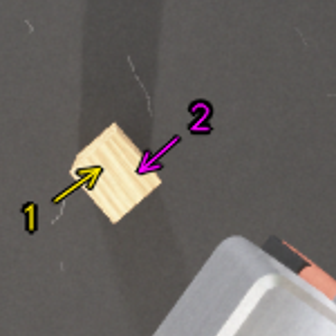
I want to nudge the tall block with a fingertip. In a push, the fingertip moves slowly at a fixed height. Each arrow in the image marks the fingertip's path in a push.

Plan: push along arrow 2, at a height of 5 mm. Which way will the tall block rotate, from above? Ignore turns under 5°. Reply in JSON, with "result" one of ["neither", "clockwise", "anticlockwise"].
{"result": "clockwise"}
